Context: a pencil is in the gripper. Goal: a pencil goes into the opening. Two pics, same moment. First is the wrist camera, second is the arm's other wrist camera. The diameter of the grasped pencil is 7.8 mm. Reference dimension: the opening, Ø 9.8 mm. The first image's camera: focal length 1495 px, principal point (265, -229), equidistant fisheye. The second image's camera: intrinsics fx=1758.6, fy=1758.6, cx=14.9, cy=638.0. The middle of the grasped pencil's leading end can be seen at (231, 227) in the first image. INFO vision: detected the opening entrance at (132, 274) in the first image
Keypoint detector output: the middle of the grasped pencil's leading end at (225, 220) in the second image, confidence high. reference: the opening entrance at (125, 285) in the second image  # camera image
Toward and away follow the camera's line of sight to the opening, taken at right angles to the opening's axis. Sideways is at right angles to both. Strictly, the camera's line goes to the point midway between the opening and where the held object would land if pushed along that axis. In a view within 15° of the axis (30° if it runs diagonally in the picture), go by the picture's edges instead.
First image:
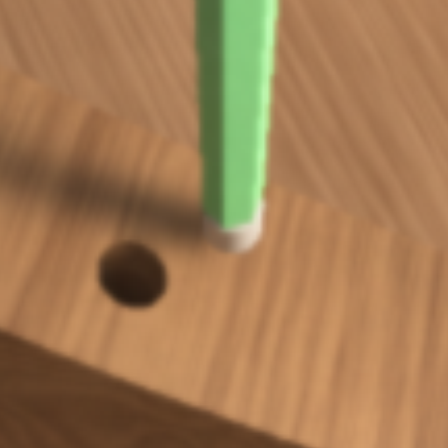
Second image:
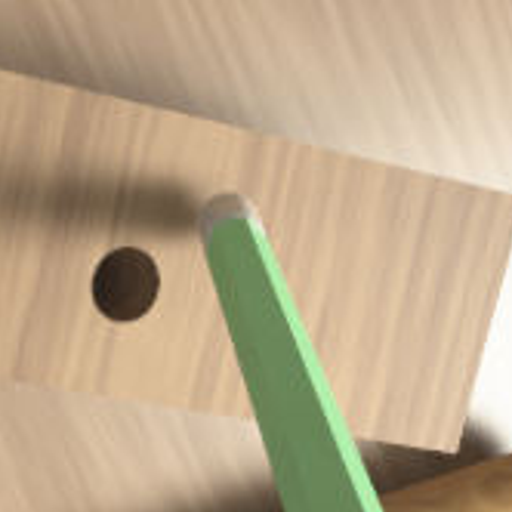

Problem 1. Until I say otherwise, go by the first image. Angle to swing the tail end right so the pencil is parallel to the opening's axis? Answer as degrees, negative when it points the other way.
12

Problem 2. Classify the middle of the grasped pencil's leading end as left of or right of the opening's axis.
Right

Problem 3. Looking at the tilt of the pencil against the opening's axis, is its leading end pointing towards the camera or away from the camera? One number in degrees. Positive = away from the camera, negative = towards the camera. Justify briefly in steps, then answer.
Leading end at (231, 227)
50 mm back along its center line: (234, 85)
If it were straight, that would be at (402, 32)
The difference has a component of 122.3 px towards the camera
At about 7.1 px/mm, that's 122.3 / 7.1 = 17.2 mm
Its tail end leans asin(17.2 / 50) = 20° that way, so its leading end points away from the camera
Answer: 20

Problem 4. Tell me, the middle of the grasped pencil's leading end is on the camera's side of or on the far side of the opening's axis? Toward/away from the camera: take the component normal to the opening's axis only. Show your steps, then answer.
The first image: leading end at (231, 227), opening at (132, 274)
The second image: leading end at (225, 220), opening at (125, 285)
Let g be the gap along the axis, d the offset away from the first image's camera, and s the offset to the right in the first image
s ≈ 5.9 mm
In the first image it looks 13.2 mm out along the axis: 0.51 g + 0.86 d - 0.03 s = 13.2
In the second image it looks -11.5 mm across the axis (down is positive): -0.96 d + 0.26 s = -11.5
Solving: g = 3.3 mm, d = 13.6 mm
Answer: Far side
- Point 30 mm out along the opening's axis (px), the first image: (216, 172)
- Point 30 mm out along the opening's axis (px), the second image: (235, 319)
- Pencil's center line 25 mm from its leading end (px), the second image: (248, 281)
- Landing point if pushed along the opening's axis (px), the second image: (213, 217)
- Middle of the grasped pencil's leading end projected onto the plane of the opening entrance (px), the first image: (222, 238)
